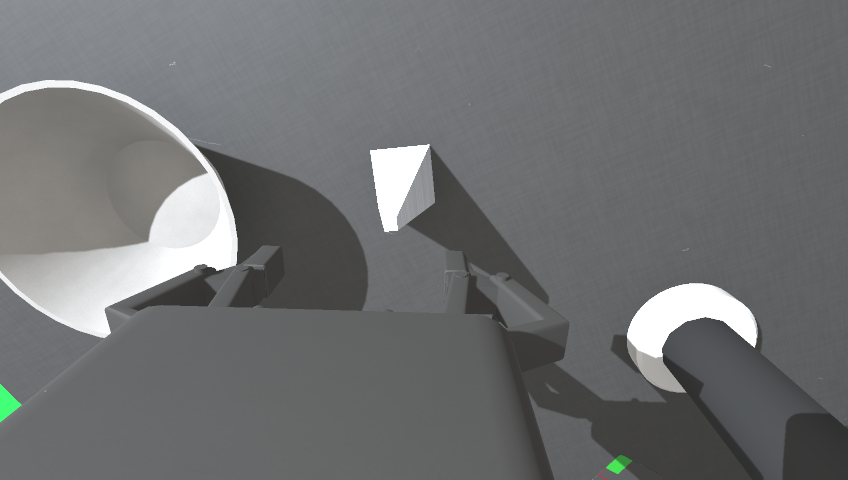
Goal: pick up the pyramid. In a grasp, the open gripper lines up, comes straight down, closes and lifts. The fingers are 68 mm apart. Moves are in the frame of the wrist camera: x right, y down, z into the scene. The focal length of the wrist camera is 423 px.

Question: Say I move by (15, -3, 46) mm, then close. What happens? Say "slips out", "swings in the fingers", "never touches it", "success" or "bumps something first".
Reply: never touches it

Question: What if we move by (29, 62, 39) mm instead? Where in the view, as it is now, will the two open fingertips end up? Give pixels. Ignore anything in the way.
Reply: (363, 375) and (494, 379)

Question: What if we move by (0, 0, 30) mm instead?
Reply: (304, 258) and (440, 261)
